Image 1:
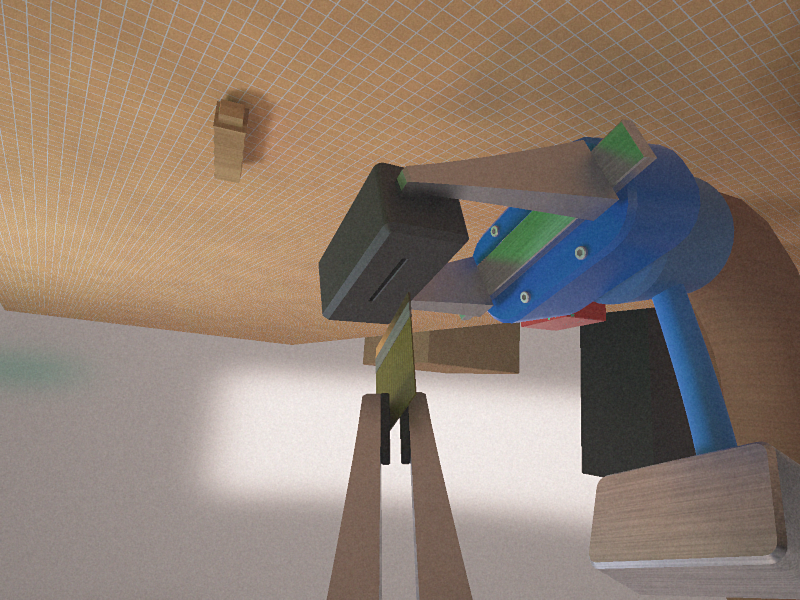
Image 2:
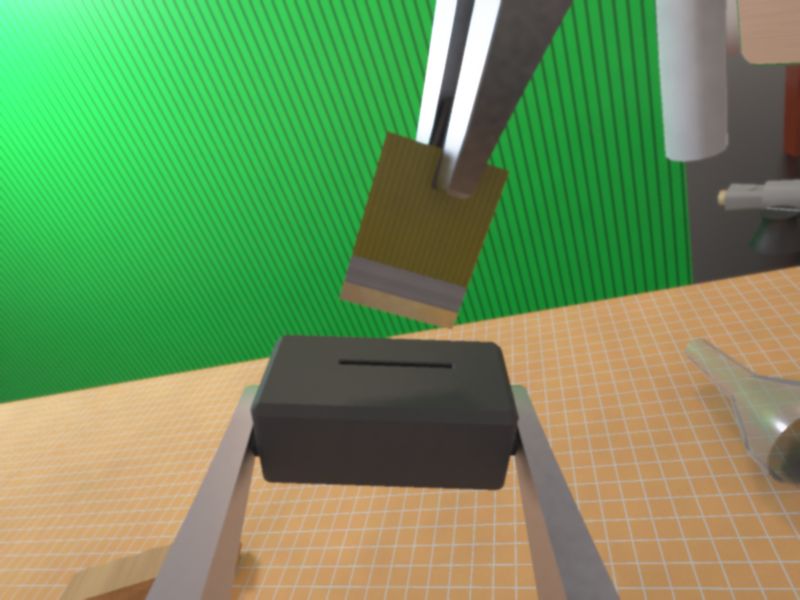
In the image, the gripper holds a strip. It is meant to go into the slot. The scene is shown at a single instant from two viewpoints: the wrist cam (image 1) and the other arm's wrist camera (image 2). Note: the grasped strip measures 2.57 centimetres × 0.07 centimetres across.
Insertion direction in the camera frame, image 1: [-0.15, -0.87, 0.47]
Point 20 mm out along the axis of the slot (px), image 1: (395, 339)
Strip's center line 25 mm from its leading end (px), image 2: (432, 203)
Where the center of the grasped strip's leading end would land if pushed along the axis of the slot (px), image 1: (386, 282)
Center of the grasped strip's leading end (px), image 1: (392, 322)

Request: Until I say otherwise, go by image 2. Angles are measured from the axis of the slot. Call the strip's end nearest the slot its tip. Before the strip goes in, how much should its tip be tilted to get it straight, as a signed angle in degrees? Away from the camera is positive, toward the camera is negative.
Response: +15°

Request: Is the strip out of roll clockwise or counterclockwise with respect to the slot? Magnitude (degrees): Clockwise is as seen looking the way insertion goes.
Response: Counterclockwise, 1°
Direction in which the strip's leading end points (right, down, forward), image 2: [-0.30, 0.91, 0.28]
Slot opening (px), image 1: (386, 281)
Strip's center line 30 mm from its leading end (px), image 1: (394, 404)
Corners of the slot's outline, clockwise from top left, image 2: (339, 359), (452, 363), (453, 367), (339, 363)
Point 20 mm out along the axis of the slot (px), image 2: (398, 290)
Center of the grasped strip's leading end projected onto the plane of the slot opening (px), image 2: (395, 363)
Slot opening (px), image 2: (396, 363)

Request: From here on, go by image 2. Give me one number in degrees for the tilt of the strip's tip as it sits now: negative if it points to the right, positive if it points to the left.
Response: +16°

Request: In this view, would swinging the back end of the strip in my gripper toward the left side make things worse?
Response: No

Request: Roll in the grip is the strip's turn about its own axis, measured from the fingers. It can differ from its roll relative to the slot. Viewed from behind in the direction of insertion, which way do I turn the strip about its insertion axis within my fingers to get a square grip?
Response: Anticlockwise

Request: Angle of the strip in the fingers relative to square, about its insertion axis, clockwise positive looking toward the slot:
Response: +23°
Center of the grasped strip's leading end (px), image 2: (396, 313)
